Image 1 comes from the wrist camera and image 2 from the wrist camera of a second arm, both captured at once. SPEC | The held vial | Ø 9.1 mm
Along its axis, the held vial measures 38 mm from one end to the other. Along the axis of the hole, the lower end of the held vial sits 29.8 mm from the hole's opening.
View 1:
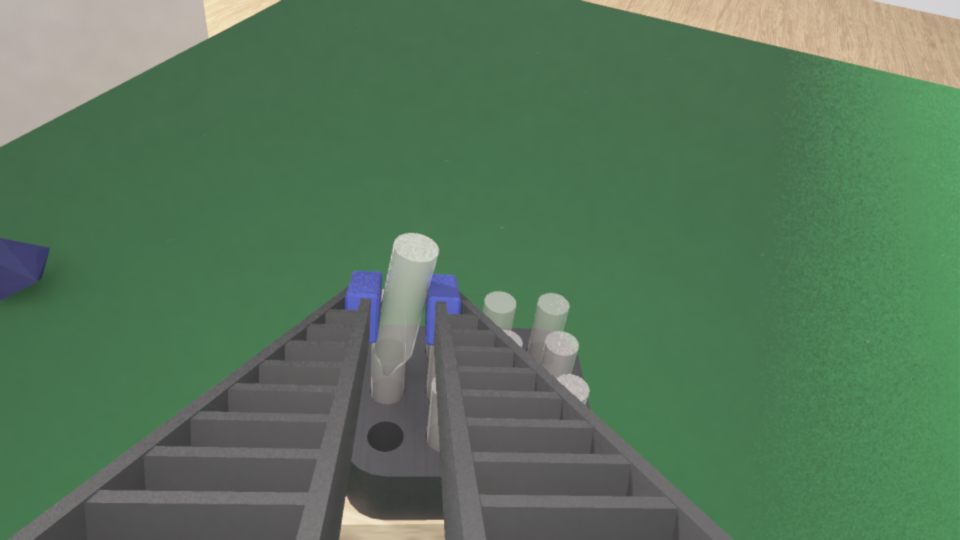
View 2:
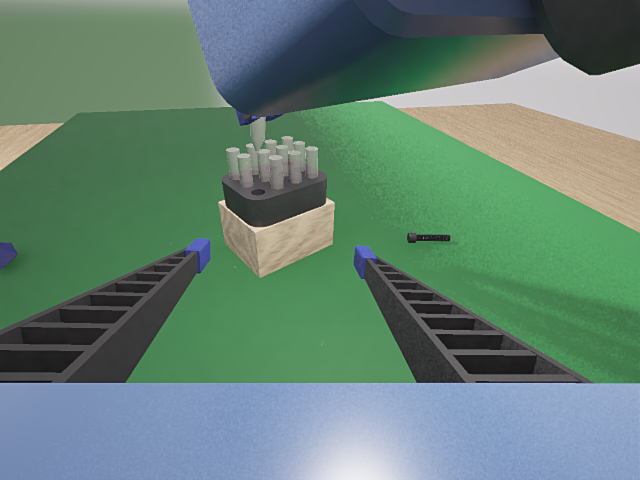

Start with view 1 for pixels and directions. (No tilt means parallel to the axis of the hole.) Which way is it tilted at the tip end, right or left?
left
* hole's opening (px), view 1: x=385, y=436
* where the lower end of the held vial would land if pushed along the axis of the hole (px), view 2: x=260, y=194
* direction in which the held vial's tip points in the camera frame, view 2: [-0.12, 0.87, 0.48]
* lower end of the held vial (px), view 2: x=257, y=150
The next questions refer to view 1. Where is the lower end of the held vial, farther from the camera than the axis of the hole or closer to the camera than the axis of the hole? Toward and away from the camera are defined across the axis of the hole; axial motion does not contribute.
closer
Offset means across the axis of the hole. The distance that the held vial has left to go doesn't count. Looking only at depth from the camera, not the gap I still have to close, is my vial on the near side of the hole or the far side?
It's on the near side.
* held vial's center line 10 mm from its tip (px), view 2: x=257, y=134
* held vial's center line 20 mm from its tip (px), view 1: x=401, y=311
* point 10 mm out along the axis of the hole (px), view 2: x=256, y=178
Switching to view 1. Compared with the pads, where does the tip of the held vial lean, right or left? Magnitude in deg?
8° left
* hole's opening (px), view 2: x=258, y=192
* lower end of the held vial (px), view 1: x=387, y=372
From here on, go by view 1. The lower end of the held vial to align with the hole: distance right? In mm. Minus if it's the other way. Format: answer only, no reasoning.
0.1
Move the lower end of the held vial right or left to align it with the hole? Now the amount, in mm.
0.1 mm right
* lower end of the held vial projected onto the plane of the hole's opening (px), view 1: x=384, y=448
